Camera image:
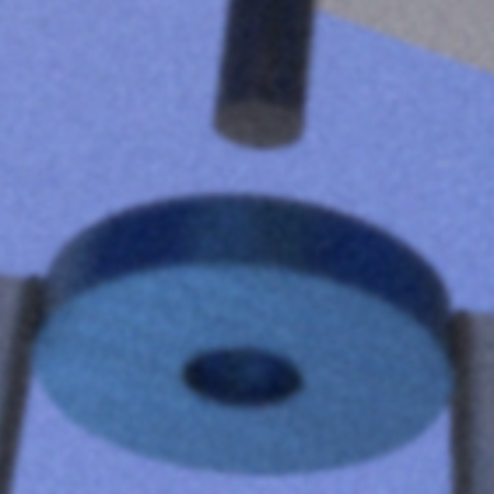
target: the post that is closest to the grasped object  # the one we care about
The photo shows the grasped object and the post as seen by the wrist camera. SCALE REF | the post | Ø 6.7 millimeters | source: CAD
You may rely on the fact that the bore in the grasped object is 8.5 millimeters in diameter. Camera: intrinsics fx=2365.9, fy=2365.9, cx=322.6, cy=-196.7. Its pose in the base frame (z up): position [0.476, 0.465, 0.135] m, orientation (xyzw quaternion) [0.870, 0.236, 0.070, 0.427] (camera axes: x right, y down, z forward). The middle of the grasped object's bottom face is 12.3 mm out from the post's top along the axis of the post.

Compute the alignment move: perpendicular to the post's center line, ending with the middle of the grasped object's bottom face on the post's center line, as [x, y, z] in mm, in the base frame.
[-1.9, 2.6, 0.0]

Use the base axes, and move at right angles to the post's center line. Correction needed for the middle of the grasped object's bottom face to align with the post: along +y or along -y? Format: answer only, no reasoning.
+y

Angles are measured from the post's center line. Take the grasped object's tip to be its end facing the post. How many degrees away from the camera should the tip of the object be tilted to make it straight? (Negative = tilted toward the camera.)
-3.9°

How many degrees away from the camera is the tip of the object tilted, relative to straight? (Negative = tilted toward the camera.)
3.9°

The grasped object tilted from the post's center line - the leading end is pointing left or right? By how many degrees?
Left, 1.4°

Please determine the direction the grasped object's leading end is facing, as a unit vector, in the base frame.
[0.00, -0.07, -1.00]

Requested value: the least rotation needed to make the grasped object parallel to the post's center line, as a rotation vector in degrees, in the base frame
[4, 0, 0]

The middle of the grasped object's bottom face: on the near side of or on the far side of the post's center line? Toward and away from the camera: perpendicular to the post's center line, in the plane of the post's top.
Far side

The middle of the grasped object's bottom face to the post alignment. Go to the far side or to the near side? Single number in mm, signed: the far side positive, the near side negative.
-3.2

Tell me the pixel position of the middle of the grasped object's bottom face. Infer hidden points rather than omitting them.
(248, 304)

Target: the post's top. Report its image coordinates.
(258, 126)

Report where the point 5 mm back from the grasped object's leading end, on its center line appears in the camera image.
(243, 368)

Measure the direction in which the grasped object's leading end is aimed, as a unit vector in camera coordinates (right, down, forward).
[0.05, -0.74, 0.68]

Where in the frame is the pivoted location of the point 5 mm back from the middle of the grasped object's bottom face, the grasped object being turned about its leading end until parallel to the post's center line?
(241, 370)

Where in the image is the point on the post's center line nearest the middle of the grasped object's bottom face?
(240, 281)

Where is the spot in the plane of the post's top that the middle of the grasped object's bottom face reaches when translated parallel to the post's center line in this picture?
(265, 150)
